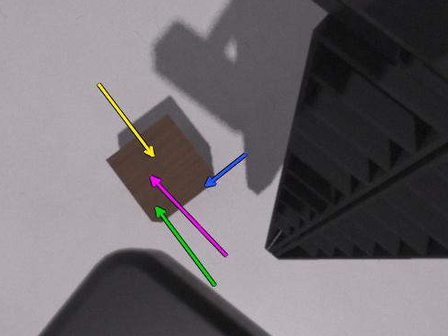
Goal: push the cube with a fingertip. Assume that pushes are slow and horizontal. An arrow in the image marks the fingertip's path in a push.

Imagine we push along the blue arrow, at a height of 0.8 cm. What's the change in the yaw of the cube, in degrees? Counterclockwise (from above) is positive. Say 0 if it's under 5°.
-17

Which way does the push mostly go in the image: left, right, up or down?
left

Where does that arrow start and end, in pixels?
From [245, 154] to [206, 185]
